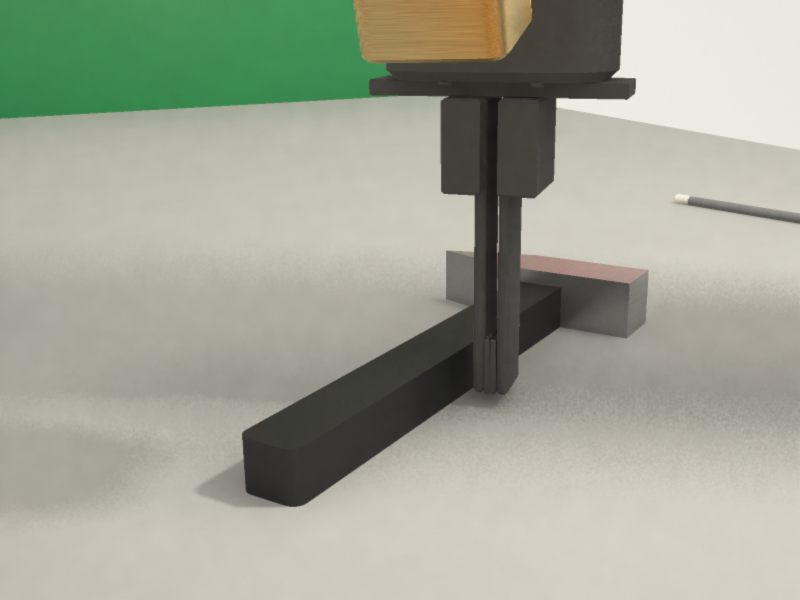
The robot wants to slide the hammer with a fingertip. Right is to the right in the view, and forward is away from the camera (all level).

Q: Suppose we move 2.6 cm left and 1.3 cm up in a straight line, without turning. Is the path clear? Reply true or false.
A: false
